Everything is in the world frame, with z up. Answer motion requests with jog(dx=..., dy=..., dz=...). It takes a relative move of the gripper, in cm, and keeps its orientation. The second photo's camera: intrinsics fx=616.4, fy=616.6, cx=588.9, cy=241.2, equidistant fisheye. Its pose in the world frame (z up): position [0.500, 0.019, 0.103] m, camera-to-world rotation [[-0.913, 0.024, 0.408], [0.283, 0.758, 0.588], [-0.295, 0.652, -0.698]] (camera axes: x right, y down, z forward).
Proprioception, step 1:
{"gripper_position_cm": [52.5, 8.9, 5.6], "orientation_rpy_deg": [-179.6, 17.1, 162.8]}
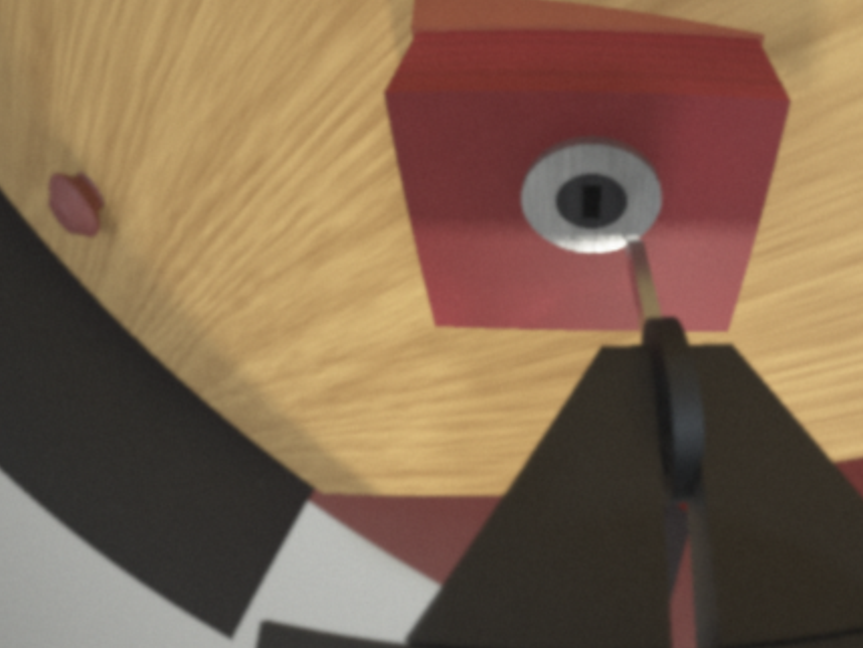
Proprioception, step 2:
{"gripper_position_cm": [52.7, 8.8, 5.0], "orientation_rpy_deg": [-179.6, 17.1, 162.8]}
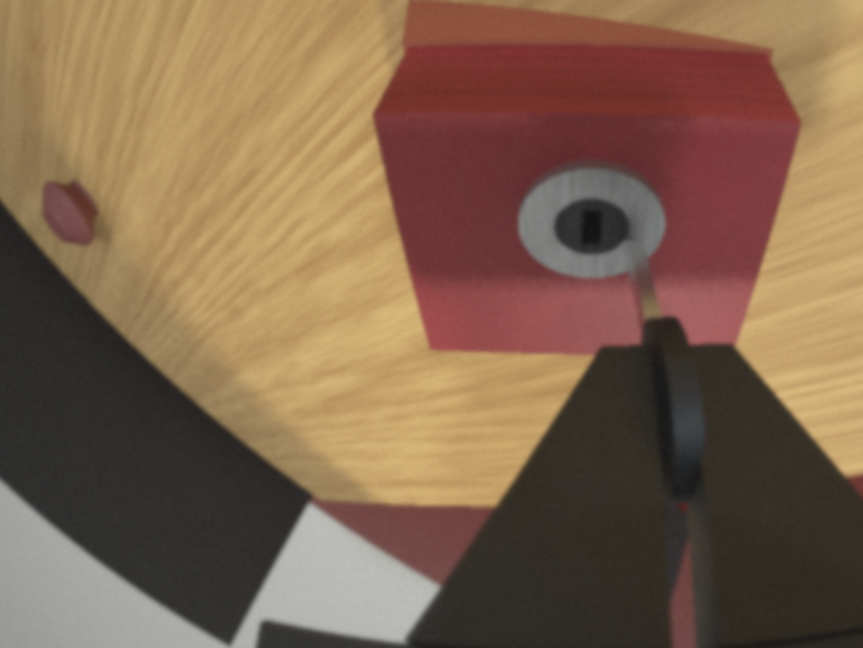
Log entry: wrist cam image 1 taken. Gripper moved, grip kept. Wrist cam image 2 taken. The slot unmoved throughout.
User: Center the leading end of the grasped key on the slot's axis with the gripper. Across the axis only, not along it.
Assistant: jog(dx=0.5, dy=-0.6, dz=0.2)
